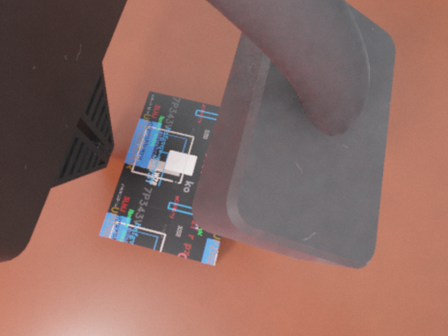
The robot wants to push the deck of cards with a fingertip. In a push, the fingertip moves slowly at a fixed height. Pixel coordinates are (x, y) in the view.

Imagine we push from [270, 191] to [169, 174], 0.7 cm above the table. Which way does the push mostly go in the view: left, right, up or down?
left

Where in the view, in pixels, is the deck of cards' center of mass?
[181, 175]

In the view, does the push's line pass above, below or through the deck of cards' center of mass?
Through it

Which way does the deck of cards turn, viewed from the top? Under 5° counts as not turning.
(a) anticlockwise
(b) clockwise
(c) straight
c
